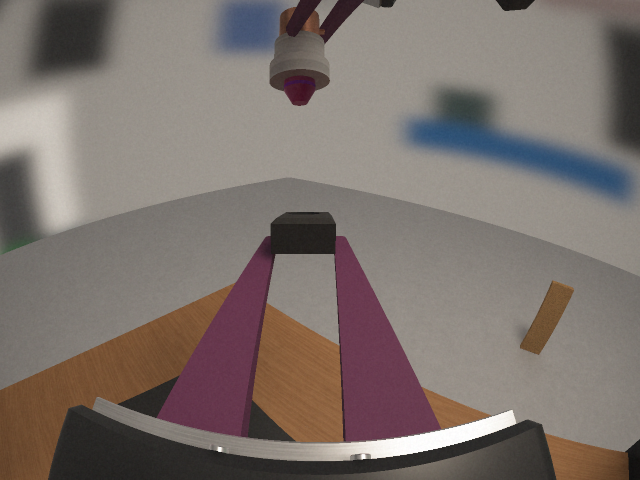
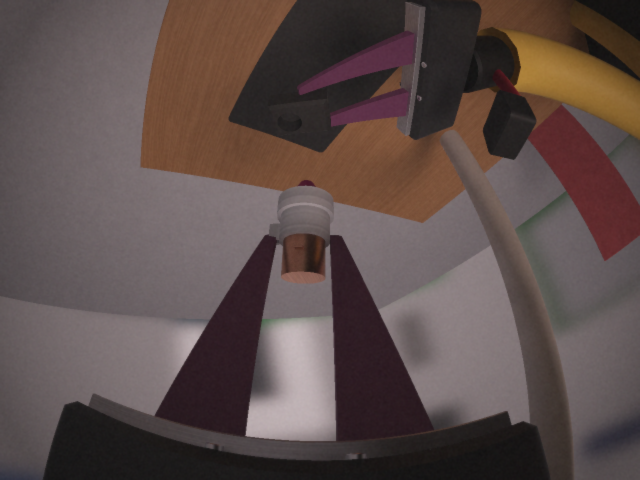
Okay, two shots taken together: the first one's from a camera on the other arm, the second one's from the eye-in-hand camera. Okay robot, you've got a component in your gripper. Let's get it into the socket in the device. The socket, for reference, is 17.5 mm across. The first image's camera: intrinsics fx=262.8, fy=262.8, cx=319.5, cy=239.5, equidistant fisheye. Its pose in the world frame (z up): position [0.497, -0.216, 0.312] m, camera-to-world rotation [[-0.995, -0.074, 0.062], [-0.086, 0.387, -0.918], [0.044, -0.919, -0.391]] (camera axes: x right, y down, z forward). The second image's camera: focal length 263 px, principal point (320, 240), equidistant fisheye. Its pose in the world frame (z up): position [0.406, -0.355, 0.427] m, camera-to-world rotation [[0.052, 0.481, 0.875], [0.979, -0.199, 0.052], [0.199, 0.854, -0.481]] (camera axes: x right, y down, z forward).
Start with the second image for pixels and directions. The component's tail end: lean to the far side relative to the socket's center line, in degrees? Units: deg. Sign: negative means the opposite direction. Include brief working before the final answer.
Tip at (306, 184)
50 mm back along its center line: (303, 268)
If it were straight, that would be at (303, 267)
The difference has a component of 0.8 px to the far side
At about 0.68 px/mm, that's 0.8 / 0.68 = 1.2 mm
Its tail end leans asin(1.2 / 50) = 1° that way, so its tip points to the near side
So: +1
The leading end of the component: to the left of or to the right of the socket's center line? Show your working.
Tip at (306, 184), socket at (289, 122)
Gap along the axis ≈ 56.4 mm
Pushed straight in, it lands at (310, 121)
Its miss has a component of 20.4 px right
Scale that way ≈ 1.42 px/mm
Offset = 20.4 / 1.42 = 14.4 mm
So: right
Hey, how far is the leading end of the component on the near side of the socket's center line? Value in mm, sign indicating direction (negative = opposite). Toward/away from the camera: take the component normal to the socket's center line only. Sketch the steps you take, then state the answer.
The second image: tip at (306, 184), socket at (289, 122)
The first image: tip at (299, 103), socket at (304, 213)
Let g be the gap along the axis, d the offset away from the second image's camera, and s the offset to the right in the second image
s ≈ 14.4 mm
In the second image it looks 33.5 mm out along the axis: 0.64 g + 0.77 d - 0.05 s = 33.5
In the first image it looks 55.0 mm out along the axis: 1.0 g + 0.03 d - 0.08 s = 55.0
Solving: g = 56.2 mm, d = -2.3 mm
So: +2.3
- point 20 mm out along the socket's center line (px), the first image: (304, 176)
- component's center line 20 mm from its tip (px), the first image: (299, 68)
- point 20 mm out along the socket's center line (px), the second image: (286, 141)
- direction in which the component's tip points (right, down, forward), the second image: [0.01, -0.91, 0.40]
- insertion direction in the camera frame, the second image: [0.01, -0.90, 0.43]
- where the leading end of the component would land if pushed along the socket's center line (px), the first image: (299, 215)
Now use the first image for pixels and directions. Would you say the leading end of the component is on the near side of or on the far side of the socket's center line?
near side
